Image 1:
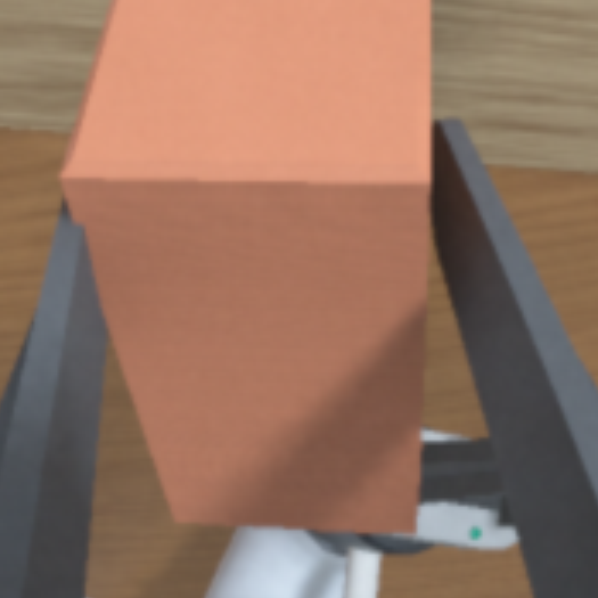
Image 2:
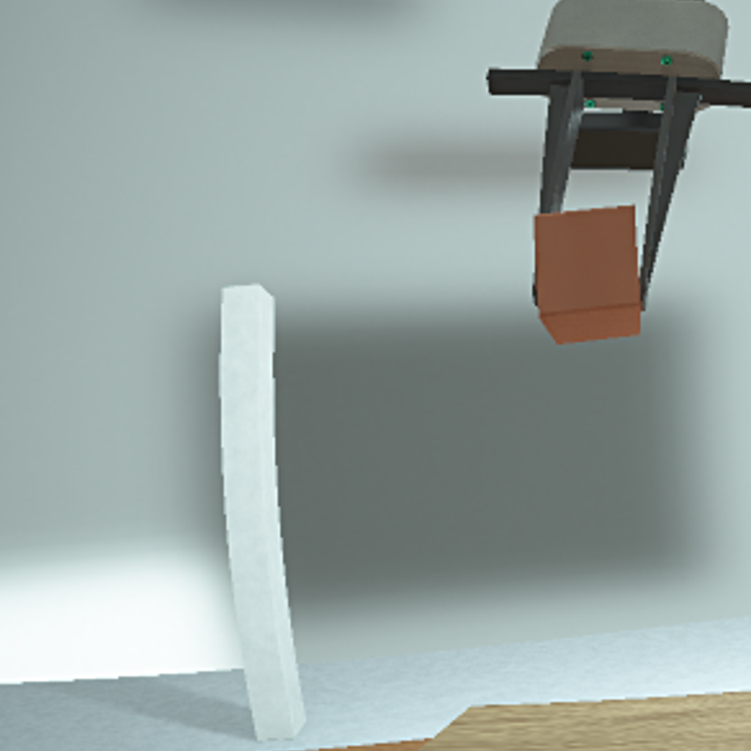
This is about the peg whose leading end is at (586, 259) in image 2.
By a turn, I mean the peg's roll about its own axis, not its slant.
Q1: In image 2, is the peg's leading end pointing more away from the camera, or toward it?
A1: Toward
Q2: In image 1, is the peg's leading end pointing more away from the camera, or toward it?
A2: Away
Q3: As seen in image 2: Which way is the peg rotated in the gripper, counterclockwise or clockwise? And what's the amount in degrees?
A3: 9.3 degrees counterclockwise
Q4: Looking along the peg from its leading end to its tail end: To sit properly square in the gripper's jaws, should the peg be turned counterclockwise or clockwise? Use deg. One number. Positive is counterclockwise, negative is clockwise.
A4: -9.3
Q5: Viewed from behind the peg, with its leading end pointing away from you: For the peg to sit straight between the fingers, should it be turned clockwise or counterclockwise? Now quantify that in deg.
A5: 9.3 degrees counterclockwise
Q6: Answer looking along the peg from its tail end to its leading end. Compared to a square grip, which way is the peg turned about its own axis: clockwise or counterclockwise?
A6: Clockwise
